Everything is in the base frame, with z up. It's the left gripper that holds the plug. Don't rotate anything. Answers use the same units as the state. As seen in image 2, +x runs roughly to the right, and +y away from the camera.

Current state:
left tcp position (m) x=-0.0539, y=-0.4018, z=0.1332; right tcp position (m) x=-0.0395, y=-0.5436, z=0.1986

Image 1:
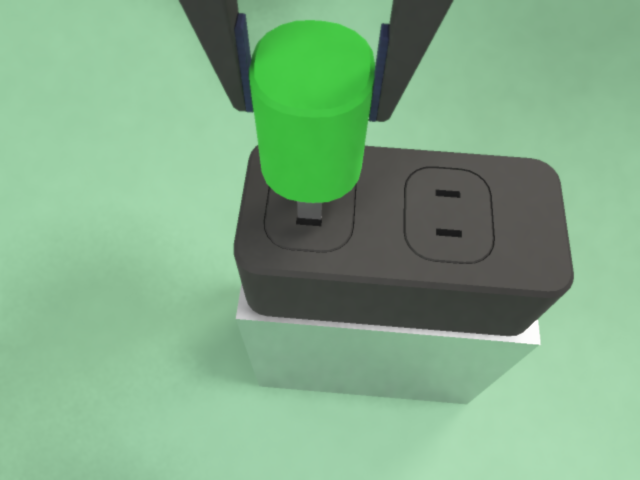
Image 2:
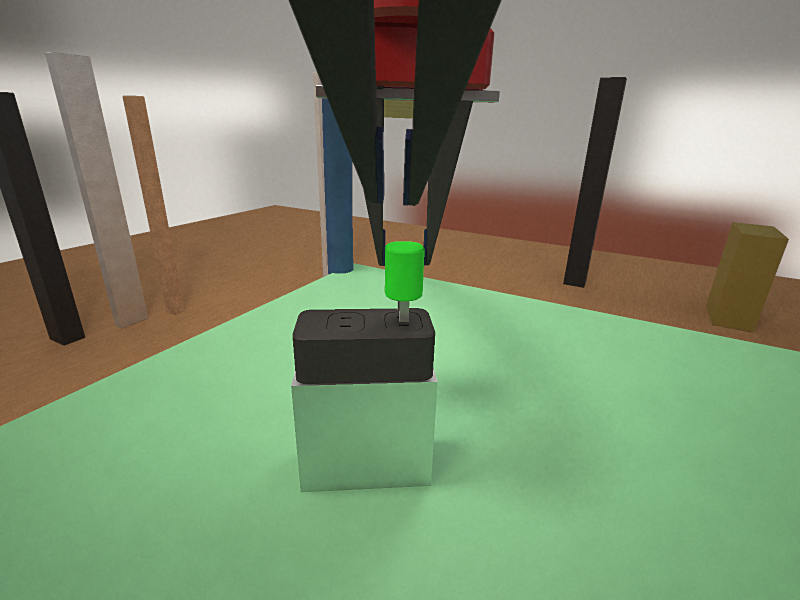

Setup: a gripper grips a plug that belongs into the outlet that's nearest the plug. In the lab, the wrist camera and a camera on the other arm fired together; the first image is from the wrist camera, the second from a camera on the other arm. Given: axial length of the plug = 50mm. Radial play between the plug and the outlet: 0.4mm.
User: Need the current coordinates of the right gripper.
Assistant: x=-0.0395, y=-0.5436, z=0.1986
